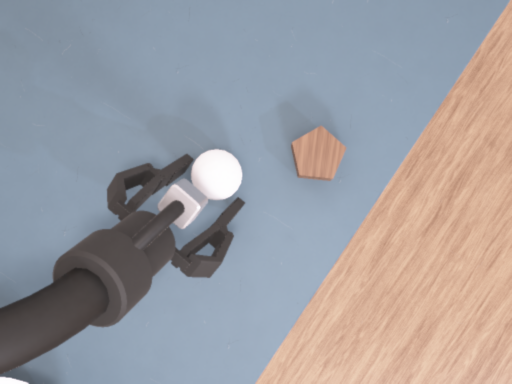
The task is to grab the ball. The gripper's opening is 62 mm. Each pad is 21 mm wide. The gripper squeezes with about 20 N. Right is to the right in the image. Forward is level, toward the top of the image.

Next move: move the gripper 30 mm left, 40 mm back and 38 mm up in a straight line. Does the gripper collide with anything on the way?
No.
